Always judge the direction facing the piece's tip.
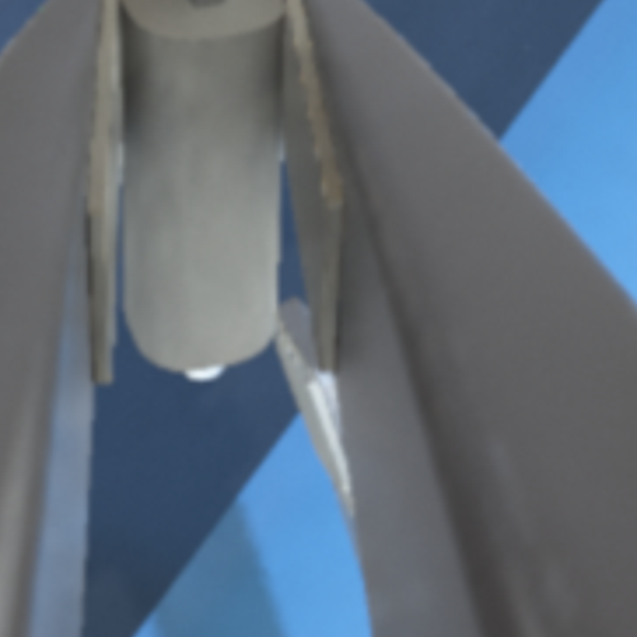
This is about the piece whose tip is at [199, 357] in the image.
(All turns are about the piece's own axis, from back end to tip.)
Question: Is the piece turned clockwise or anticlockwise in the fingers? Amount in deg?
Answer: clockwise, 17°

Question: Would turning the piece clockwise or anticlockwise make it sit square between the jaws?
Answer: anticlockwise
